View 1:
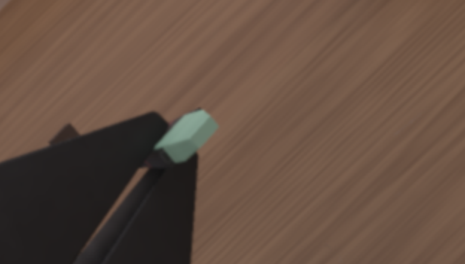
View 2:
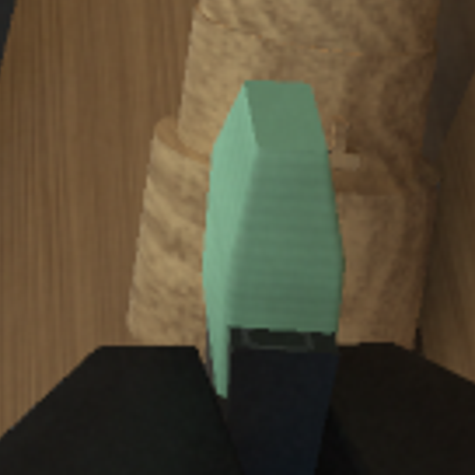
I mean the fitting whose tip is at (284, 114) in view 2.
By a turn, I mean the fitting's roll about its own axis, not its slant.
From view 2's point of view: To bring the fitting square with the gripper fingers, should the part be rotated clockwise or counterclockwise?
Counterclockwise

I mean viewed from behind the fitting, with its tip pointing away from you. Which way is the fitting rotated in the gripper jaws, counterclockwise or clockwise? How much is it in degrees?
Counterclockwise, 5.2°

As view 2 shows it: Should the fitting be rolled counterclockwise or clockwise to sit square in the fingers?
Counterclockwise
